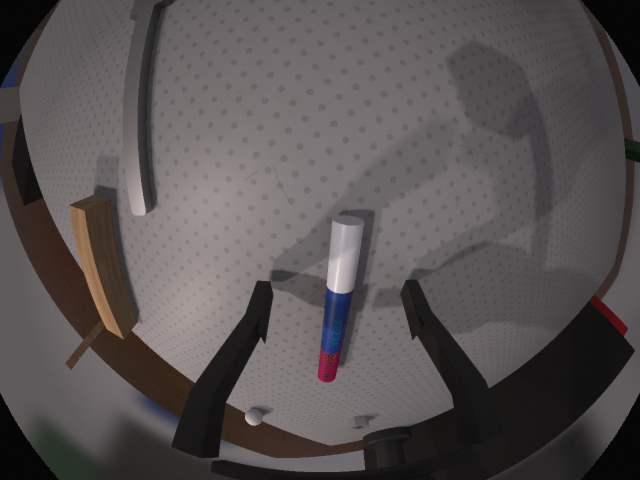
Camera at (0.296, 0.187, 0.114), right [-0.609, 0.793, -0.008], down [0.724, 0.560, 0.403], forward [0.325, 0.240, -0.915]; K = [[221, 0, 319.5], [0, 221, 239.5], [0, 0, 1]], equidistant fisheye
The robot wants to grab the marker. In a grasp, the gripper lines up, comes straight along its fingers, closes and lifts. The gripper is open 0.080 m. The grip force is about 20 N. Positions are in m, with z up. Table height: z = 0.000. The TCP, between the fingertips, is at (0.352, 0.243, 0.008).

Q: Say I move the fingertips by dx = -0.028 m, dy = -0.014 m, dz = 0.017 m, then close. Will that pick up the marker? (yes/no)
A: no

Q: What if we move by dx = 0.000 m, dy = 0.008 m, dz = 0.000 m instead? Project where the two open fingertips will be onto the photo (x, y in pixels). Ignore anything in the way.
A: (283, 295) and (410, 292)

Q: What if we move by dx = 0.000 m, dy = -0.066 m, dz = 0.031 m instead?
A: (150, 248) and (315, 251)
